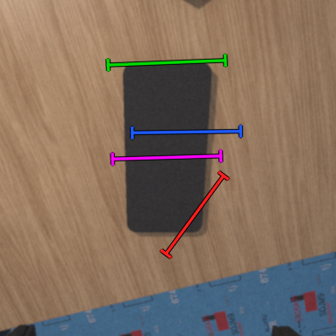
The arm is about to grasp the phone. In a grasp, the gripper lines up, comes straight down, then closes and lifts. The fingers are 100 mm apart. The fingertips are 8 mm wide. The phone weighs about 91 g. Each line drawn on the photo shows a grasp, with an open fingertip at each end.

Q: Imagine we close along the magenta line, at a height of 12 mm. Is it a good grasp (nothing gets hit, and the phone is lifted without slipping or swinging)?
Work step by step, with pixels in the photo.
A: Open fingertips: (112, 158) and (220, 155)
Way in: clear.
Between the pads: nothing. They close 2 mm short of it.
Answer: No
